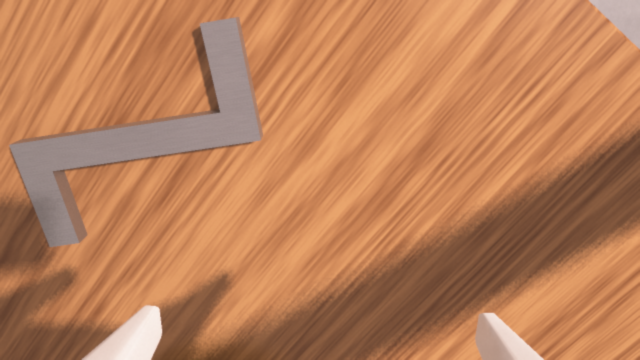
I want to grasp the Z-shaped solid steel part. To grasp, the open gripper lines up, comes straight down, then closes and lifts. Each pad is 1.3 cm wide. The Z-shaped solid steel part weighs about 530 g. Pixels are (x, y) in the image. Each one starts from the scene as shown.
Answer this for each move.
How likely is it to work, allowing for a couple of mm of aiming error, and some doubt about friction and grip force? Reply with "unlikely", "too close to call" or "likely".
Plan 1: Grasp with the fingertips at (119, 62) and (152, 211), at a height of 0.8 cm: likely
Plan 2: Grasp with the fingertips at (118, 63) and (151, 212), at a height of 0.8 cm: likely
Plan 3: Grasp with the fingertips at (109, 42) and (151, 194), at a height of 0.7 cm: likely
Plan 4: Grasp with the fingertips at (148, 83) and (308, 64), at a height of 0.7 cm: too close to call
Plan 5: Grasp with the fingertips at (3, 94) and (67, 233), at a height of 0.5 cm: unlikely
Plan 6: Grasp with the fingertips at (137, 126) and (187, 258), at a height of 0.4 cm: unlikely
